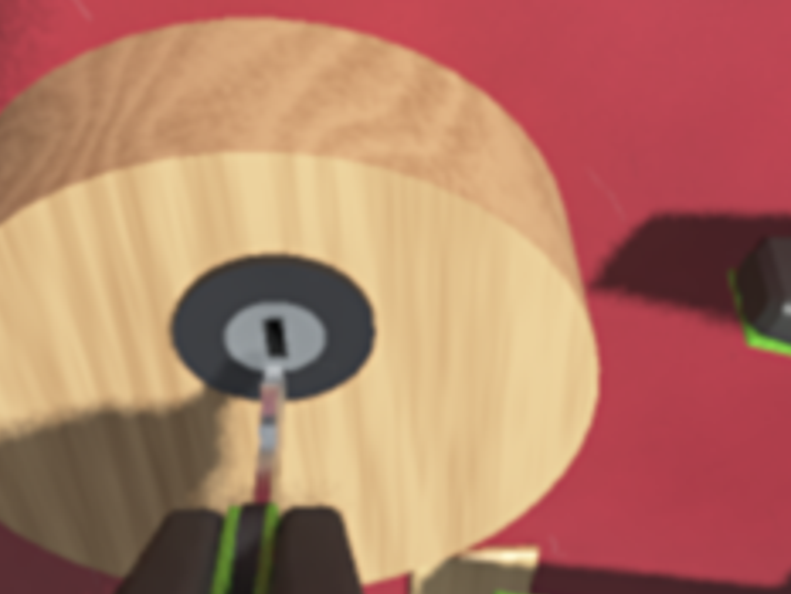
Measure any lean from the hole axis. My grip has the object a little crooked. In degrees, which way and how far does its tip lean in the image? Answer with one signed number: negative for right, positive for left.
-3°

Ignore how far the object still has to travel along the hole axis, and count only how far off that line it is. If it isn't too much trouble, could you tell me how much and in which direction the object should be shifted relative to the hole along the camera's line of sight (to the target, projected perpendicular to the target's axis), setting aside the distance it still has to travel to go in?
1.2 mm away from the camera

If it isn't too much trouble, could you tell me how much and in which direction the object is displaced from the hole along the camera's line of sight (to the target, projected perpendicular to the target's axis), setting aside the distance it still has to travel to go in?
1.2 mm toward the camera
